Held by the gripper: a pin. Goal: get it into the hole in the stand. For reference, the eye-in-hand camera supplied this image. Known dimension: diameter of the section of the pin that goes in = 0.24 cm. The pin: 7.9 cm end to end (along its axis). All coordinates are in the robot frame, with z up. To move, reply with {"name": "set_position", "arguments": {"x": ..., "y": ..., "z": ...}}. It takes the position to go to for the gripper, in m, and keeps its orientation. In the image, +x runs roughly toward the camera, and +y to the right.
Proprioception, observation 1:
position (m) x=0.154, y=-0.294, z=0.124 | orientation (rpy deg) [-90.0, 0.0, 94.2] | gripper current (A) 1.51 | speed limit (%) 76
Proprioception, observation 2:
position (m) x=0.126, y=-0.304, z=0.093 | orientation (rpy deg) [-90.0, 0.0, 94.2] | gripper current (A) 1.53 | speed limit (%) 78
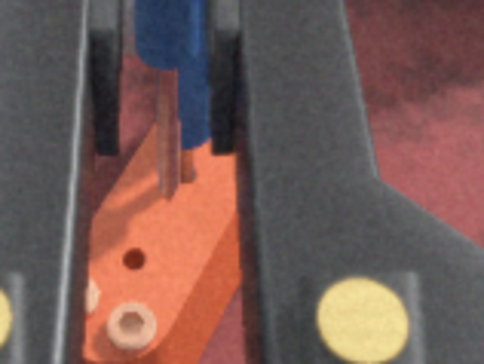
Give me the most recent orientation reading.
[-90.0, 0.0, 94.2]

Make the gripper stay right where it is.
{"name": "set_position", "arguments": {"x": 0.126, "y": -0.304, "z": 0.093}}

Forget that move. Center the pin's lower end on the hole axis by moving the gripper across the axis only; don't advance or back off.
{"name": "set_position", "arguments": {"x": 0.126, "y": -0.308, "z": 0.093}}
